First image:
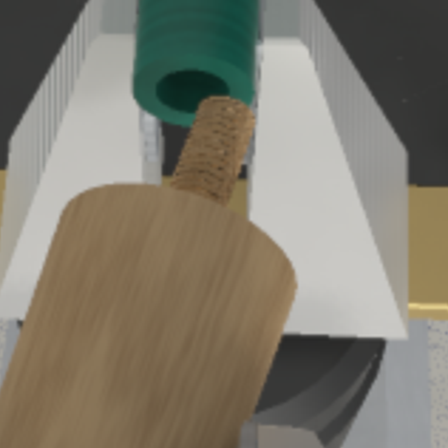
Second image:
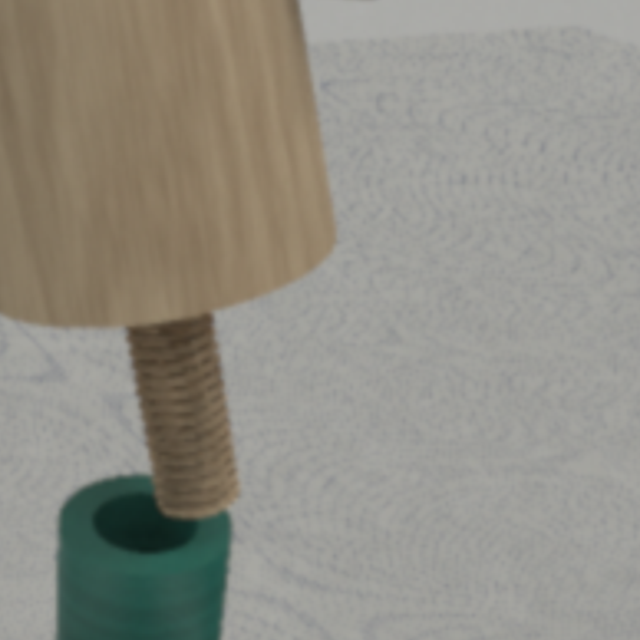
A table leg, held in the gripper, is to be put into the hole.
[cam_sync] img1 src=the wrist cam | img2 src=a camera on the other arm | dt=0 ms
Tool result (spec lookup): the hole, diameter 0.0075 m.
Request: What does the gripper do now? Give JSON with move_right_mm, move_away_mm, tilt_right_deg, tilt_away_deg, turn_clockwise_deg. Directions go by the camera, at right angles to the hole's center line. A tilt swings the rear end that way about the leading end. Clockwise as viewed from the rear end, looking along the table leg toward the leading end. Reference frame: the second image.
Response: {"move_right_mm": -3.6, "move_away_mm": 0.1, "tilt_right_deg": 13, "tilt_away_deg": -5, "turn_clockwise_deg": 0}
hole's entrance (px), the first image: [192, 92]
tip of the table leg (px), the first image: [227, 114]
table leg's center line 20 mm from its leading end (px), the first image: [168, 281]
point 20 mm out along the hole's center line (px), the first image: [179, 271]
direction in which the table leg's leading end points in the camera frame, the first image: [0.31, -0.83, 0.46]
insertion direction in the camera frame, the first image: [0.09, -0.90, 0.42]
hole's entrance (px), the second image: [145, 522]
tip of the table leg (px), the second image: [199, 498]
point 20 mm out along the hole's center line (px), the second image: [162, 259]
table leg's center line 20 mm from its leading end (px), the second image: [151, 220]
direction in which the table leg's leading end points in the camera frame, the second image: [0.14, 0.87, 0.47]
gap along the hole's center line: 2.4 mm
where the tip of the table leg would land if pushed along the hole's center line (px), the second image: [196, 526]
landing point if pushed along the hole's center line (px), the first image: [228, 93]
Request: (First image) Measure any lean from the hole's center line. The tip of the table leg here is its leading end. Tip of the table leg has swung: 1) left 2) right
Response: 2
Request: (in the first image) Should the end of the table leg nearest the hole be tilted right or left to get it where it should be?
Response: left
